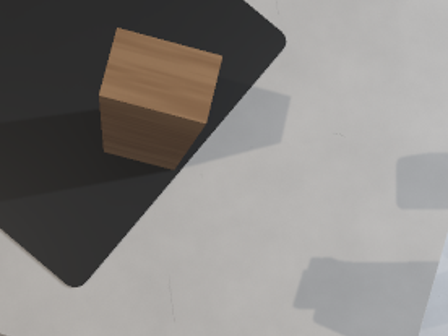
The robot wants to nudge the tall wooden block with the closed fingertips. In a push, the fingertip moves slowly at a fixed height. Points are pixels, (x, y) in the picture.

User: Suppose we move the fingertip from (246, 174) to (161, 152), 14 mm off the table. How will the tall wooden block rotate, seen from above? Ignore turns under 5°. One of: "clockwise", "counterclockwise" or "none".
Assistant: clockwise
